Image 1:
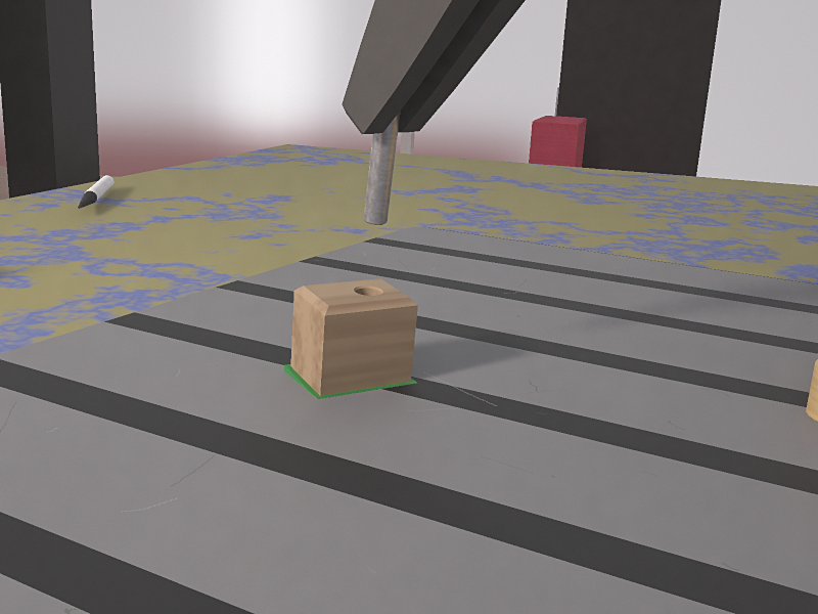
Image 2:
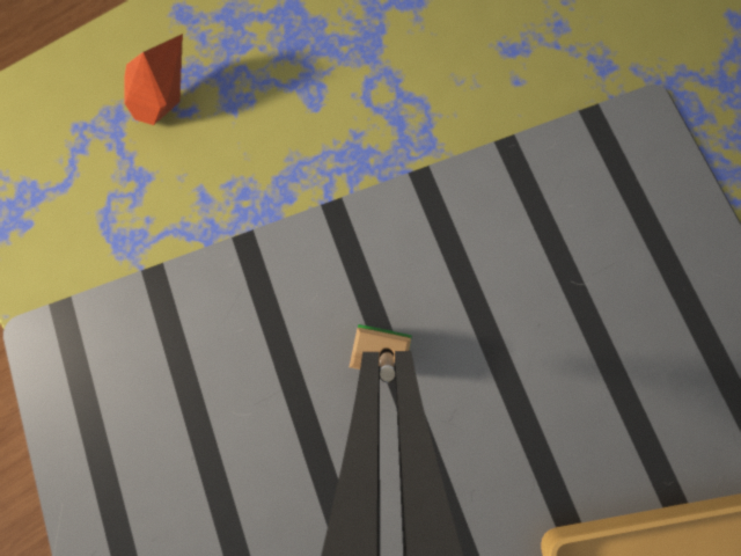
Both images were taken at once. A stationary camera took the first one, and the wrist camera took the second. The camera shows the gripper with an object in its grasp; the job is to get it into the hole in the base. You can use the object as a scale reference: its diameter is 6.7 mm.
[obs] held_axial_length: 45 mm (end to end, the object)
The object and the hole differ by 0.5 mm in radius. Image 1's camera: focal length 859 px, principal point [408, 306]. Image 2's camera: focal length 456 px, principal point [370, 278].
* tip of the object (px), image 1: [375, 222]
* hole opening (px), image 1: [368, 290]
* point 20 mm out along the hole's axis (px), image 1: [373, 223]
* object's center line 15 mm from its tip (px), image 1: [381, 169]
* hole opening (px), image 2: [387, 355]
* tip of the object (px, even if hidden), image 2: [387, 359]
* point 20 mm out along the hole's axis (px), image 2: [387, 358]
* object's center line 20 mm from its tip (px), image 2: [387, 365]
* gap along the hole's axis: 21 mm
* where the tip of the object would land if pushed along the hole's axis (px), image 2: [387, 356]
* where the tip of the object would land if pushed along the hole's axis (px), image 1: [369, 291]
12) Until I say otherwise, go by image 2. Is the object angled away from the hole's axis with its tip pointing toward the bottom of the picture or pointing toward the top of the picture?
up
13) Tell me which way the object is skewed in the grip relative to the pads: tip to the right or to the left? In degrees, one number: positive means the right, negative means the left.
0
